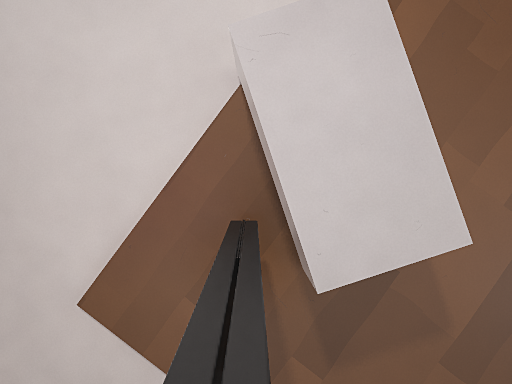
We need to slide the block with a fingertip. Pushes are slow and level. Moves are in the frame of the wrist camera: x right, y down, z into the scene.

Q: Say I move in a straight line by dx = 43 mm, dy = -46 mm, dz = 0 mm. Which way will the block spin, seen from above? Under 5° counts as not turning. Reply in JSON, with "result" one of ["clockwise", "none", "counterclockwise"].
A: {"result": "none"}

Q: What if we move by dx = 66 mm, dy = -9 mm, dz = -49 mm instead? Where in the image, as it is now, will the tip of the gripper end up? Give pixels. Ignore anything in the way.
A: (454, 230)
